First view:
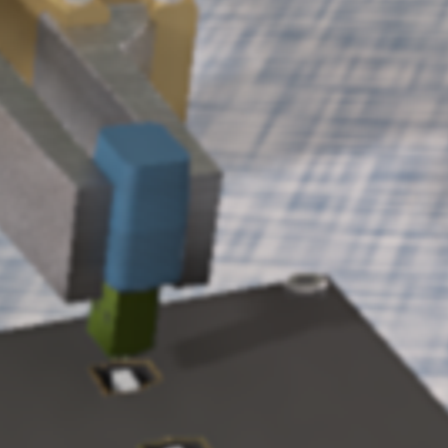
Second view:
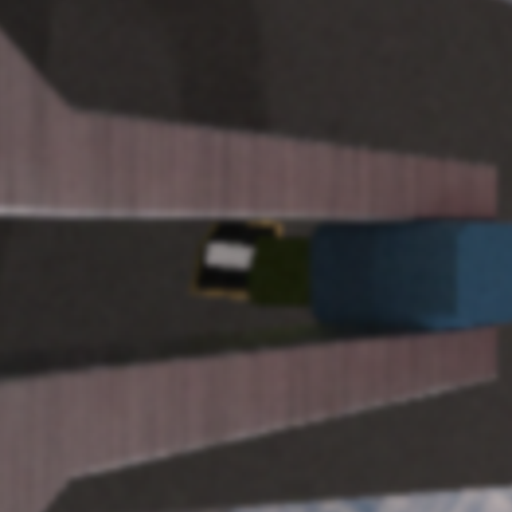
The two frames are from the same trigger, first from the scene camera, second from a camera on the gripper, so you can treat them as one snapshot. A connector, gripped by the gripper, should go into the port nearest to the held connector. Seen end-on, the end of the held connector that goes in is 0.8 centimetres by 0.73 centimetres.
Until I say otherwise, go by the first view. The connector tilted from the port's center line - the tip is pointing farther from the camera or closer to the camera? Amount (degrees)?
Farther, 5.4 deg
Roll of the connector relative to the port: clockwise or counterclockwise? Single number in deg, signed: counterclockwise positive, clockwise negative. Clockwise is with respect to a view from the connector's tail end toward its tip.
7.5
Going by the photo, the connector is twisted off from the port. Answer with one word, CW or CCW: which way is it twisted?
CCW
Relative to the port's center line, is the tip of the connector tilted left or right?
Left
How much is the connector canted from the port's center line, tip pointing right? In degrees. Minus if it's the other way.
-8.1
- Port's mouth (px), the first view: (126, 375)
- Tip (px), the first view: (122, 343)
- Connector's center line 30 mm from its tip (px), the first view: (143, 149)
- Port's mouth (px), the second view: (242, 257)
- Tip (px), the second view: (280, 269)
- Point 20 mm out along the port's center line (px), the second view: (351, 279)
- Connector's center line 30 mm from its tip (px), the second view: (495, 273)
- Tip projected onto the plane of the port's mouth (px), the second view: (251, 263)
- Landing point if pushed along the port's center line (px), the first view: (124, 379)
